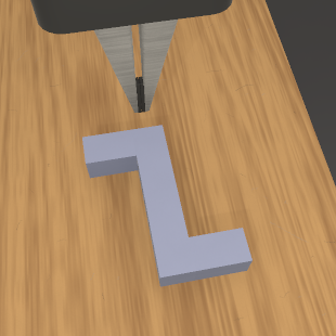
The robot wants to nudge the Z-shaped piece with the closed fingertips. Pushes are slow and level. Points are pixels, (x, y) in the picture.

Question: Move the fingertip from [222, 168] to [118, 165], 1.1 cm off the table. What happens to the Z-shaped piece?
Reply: It slides, and turns counterclockwise by about 30° (seen from above).
